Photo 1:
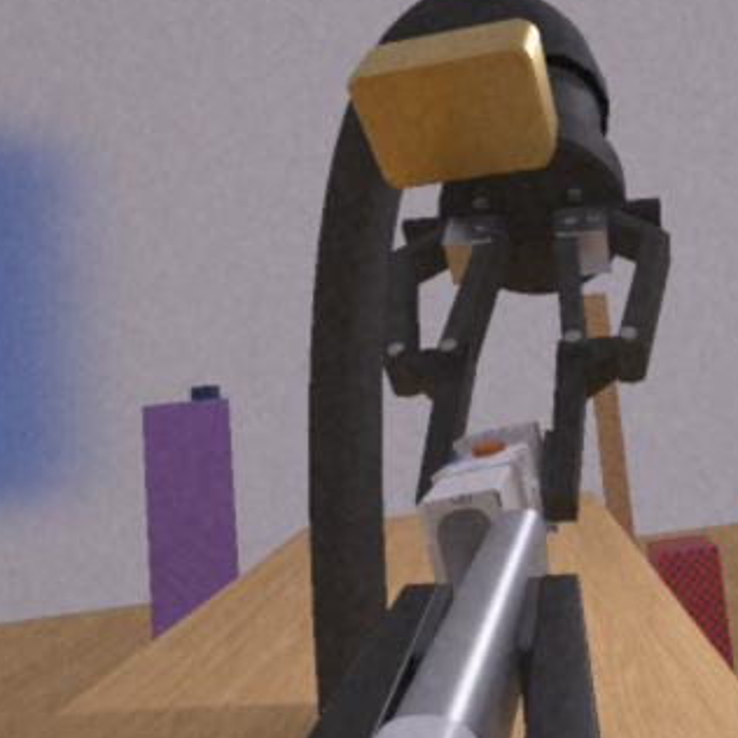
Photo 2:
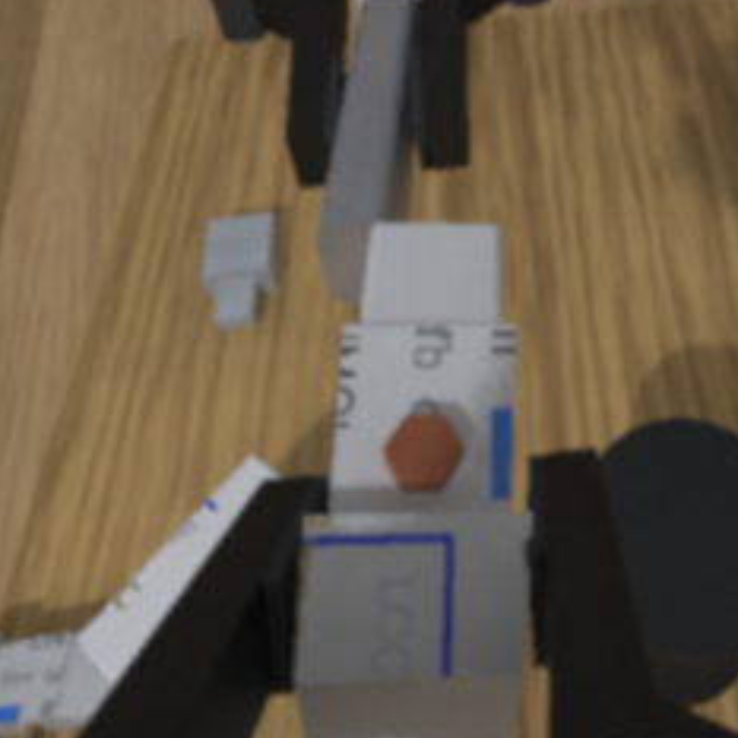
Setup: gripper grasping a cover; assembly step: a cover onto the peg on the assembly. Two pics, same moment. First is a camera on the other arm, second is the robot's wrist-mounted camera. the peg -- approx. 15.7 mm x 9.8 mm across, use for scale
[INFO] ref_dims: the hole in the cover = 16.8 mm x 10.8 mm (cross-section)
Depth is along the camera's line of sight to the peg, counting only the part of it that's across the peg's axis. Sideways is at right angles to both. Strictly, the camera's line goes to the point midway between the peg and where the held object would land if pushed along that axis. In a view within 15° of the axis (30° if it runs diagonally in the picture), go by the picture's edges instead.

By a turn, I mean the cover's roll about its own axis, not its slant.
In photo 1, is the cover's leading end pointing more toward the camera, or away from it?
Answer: toward
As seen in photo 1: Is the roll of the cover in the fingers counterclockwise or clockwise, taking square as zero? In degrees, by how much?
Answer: 8 degrees counterclockwise
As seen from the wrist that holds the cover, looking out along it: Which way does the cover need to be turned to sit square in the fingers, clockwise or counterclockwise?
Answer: counterclockwise
